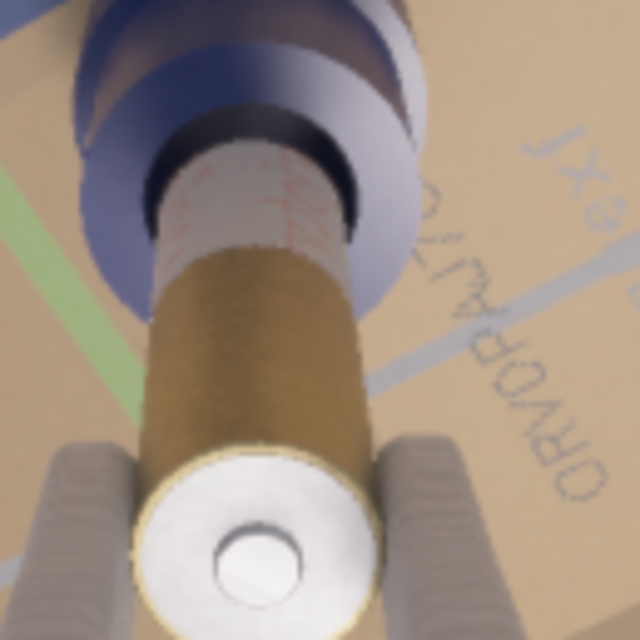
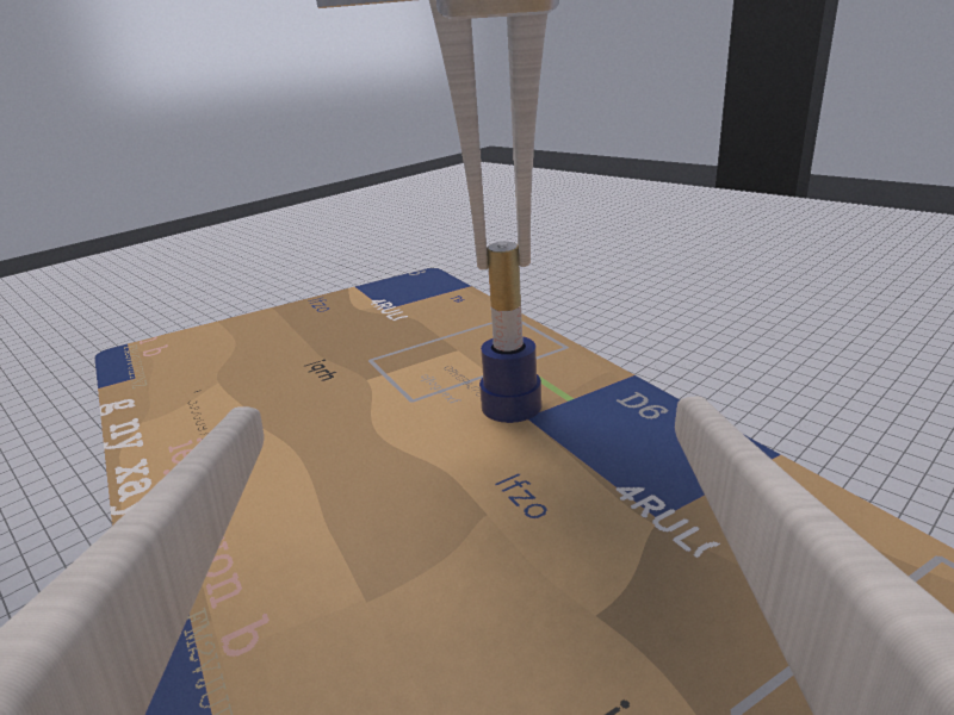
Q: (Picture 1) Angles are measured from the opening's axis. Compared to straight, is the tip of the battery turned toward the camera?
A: No

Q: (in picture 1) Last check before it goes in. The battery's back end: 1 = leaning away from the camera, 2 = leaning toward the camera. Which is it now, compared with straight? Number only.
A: 2

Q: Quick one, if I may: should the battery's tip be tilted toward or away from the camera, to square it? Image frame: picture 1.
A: Toward

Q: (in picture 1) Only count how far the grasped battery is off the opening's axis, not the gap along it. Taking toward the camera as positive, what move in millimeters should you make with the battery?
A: 1.6 mm
